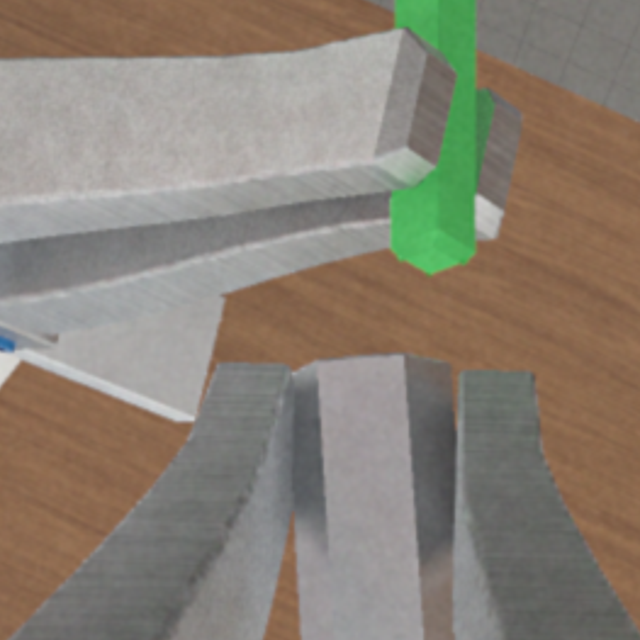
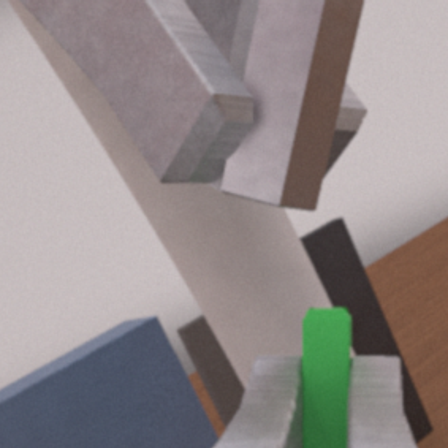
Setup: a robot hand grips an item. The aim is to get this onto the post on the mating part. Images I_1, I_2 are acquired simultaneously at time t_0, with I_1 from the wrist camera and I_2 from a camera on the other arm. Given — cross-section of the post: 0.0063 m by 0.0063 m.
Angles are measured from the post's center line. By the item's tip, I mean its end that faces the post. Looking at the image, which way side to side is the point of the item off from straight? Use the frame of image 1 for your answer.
Left
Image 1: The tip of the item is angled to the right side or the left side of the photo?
It is angled to the left side.
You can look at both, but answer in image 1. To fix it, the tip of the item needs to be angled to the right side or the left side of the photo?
It needs to be angled to the right side.
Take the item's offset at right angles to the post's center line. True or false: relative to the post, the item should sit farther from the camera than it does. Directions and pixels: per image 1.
True
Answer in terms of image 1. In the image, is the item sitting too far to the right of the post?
No
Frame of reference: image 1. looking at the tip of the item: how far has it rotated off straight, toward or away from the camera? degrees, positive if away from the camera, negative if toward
-13.5°
